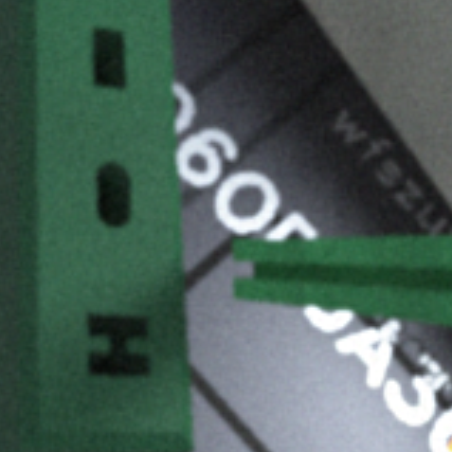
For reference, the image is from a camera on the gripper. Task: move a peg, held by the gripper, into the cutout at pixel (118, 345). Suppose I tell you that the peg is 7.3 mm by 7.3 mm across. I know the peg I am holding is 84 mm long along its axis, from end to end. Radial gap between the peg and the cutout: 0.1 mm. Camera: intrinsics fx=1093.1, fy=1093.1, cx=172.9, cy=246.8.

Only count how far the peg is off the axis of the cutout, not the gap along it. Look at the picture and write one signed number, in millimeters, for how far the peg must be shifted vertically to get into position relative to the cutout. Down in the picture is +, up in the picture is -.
+10 mm
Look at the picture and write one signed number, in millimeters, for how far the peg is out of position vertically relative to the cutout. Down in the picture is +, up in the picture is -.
-10 mm
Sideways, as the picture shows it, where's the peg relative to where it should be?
Too far right
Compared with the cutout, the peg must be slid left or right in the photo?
Left
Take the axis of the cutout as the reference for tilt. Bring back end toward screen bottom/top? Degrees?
Toward screen top, 20°
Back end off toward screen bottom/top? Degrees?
Toward screen bottom, 20°
